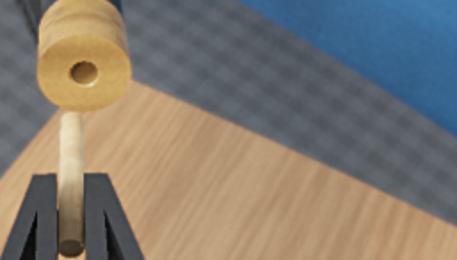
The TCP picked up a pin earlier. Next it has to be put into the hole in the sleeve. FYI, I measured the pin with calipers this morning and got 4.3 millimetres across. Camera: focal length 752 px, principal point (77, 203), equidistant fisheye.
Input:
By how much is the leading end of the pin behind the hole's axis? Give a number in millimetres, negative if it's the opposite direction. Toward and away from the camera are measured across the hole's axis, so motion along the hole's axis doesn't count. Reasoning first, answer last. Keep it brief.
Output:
Leading end at (72, 121), hole at (84, 74)
Gap along the axis ≈ 0.2 mm
Pushed straight in, it lands at (72, 120)
Its miss has a component of 45.8 px away from the viewer
Scale that way ≈ 4.32 px/mm
Offset = 45.8 / 4.32 = 10.6 mm
=> +10.6

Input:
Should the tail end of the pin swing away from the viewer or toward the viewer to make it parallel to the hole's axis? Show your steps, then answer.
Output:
Leading end at (72, 121)
30 mm back along its center line: (70, 228)
If it were straight, that would be at (74, 232)
The difference has a component of 4.4 px toward the viewer
At about 4.33 px/mm, that's 4.4 / 4.33 = 1.0 mm
Its tail end leans asin(1.0 / 30) = 2° that way, so its leading end points away from the viewer
=> away
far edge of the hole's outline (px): (84, 85)
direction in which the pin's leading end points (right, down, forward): [0.00, -0.66, 0.75]
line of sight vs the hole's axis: 34°
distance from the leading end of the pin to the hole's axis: 10.9 mm
